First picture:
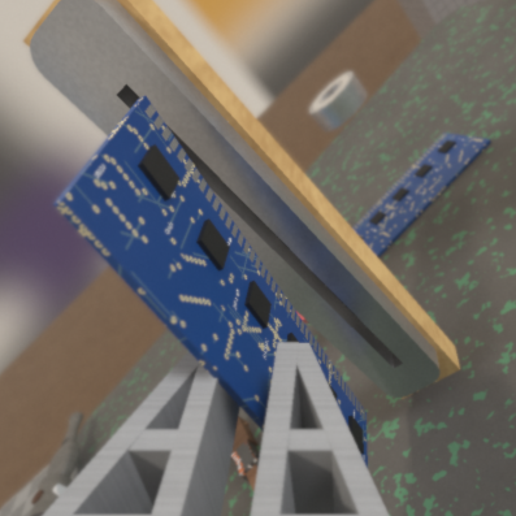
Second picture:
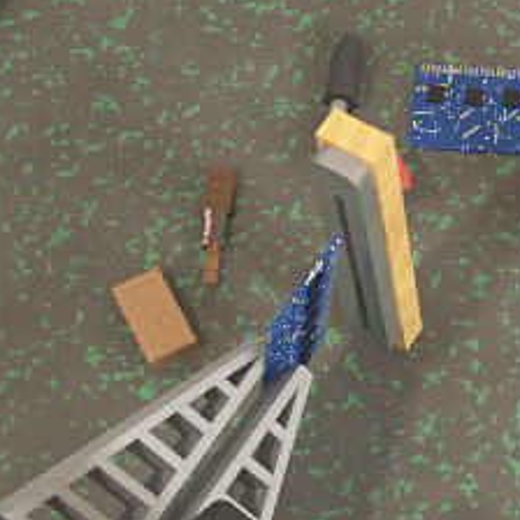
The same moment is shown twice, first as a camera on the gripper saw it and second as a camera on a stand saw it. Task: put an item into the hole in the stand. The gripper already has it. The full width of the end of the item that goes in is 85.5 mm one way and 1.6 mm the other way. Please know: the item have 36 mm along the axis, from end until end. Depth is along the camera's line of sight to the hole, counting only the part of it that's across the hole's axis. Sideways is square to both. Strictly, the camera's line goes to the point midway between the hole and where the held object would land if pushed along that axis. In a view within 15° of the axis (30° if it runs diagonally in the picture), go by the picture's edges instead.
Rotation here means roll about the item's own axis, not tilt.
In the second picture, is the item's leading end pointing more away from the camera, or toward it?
away

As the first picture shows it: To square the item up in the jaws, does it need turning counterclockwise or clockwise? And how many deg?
clockwise, 26°
